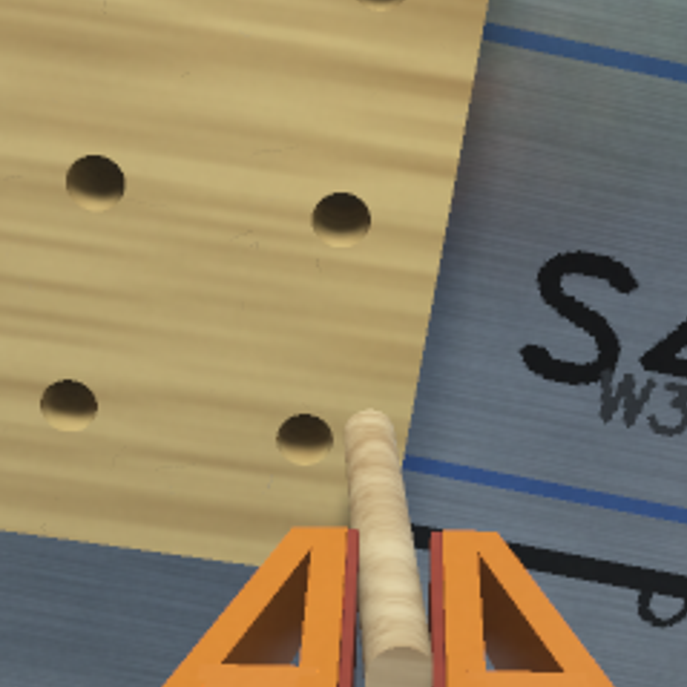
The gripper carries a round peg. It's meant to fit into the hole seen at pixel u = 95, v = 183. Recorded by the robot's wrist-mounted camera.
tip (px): (368, 434)
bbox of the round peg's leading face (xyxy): [343, 410, 394, 458]
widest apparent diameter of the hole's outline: 60 px
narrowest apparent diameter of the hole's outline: 55 px
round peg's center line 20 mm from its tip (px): (381, 533)
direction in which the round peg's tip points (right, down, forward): [-0.06, -0.16, 0.99]
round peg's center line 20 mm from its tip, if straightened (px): (368, 552)
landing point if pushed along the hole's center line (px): (369, 403)
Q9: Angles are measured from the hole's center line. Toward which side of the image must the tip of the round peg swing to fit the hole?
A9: Right
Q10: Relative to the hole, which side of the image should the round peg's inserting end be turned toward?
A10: Right
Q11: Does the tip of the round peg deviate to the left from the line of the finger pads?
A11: yes
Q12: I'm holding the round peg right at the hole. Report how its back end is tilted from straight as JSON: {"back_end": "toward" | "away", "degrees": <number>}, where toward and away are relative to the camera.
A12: {"back_end": "toward", "degrees": 5.7}
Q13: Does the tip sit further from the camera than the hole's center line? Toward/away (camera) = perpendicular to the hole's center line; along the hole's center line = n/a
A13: yes
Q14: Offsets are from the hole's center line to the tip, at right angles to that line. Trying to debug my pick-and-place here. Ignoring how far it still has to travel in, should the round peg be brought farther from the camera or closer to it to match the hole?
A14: Closer
